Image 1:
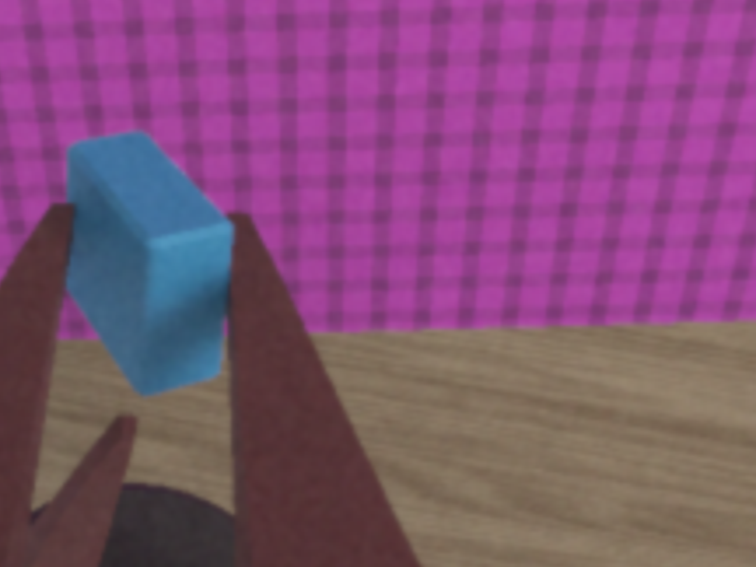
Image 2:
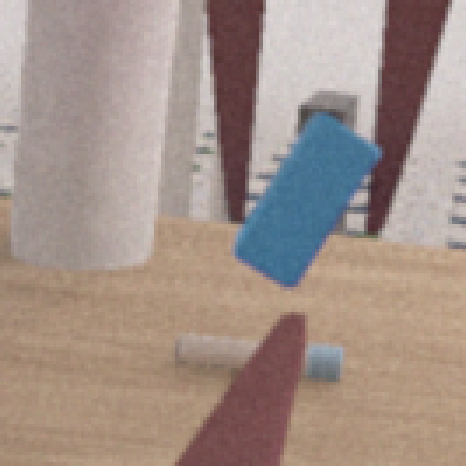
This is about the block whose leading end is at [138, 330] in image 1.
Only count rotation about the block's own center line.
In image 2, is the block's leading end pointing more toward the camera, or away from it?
Toward
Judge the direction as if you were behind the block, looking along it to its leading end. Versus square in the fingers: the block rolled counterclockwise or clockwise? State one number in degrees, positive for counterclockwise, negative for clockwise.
27
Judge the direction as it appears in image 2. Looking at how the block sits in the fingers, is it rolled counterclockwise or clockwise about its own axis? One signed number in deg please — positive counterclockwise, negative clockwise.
-27
